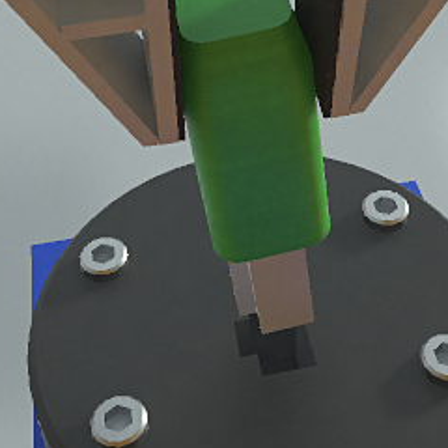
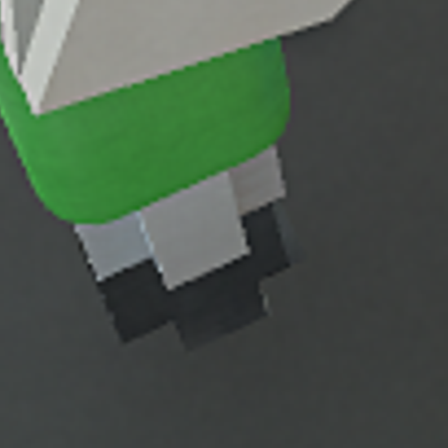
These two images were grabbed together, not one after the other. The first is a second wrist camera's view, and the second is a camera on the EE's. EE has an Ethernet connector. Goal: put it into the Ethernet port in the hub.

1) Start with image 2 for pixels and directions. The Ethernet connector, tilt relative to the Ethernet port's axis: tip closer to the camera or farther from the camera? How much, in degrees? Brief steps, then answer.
Tip at [169, 189]
10 mm back along its center line: [147, 119]
If it were straight, that would be at [139, 106]
The difference has a component of 14.5 px closer to the camera
At about 16.3 px/mm, that's 14.5 / 16.3 = 0.9 mm
Its back end leans asin(0.9 / 10) = 5° that way, so its tip points farther from the camera
=> 5° farther
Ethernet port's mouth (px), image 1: [279, 331]
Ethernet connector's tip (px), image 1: [278, 291]
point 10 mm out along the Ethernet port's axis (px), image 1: [278, 282]
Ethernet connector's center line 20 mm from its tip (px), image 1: [260, 183]
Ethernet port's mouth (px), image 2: [192, 251]
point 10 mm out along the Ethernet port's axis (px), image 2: [164, 176]
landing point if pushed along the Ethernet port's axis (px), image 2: [192, 251]
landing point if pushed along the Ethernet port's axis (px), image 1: [279, 331]
